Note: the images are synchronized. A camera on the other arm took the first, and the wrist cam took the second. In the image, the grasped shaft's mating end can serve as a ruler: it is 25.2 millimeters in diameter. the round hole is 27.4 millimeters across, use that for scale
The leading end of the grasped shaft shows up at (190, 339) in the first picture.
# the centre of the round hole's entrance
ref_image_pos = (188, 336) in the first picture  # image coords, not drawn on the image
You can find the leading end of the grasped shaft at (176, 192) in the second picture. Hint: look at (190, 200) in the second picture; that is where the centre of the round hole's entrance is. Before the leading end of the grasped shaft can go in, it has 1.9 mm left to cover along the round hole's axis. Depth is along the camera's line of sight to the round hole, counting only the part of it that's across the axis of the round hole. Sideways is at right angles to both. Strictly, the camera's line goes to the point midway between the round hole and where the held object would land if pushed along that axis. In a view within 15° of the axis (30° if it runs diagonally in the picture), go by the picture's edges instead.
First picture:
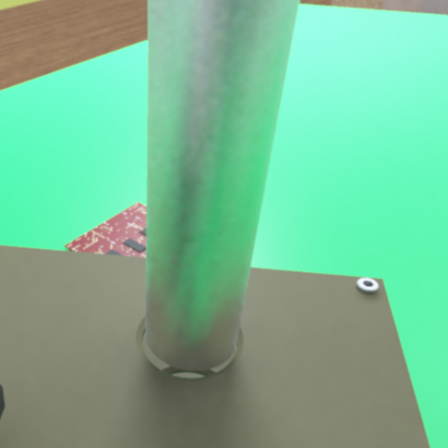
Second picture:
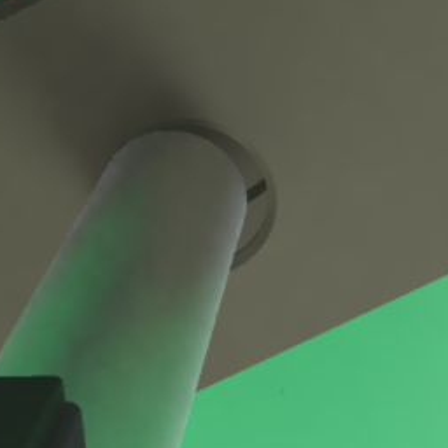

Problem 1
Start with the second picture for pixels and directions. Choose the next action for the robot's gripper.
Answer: Tilt the grasped shaft's rear end 3 degrees toward the viewer, pivoting on its tip. Shift the grasped shaft 2.7 mm to the right and 1.4 mm away from the viewer. Then push it straight in.
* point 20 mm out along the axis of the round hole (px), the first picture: (189, 284)
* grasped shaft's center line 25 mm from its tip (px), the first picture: (196, 270)
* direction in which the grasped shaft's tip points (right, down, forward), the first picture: [0.02, 0.79, 0.61]
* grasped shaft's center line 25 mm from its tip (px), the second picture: (147, 261)
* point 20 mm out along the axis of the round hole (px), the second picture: (172, 249)
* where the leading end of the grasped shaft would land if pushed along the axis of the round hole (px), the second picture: (178, 188)
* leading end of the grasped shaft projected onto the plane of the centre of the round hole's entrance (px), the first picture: (190, 344)
